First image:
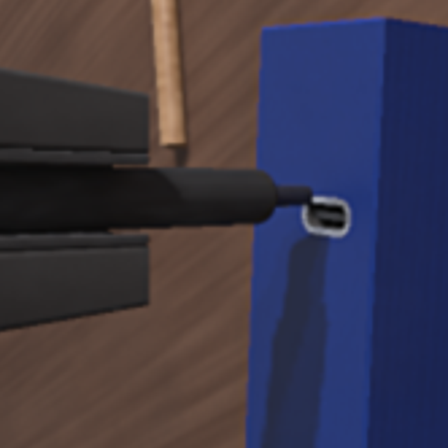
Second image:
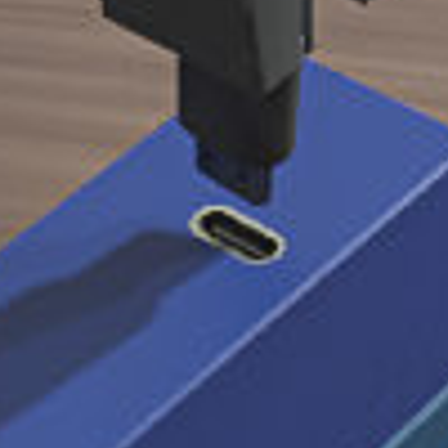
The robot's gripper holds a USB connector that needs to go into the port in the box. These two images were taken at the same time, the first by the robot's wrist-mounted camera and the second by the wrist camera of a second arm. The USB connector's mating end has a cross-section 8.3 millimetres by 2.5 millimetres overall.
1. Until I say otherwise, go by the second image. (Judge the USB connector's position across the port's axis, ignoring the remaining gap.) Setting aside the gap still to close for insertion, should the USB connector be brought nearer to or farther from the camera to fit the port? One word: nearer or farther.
nearer
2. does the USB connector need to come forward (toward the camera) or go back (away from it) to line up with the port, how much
forward, 3 mm
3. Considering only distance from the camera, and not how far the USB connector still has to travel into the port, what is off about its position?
It is too far from the camera
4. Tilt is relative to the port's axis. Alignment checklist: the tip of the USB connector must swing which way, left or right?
right
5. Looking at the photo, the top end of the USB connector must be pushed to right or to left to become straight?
left
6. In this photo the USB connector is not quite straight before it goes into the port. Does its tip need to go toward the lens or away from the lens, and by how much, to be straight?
Toward the lens, 9.7°
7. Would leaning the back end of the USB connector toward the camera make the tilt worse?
Yes
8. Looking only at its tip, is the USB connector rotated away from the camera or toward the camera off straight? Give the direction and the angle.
Away from the camera, 9.7°
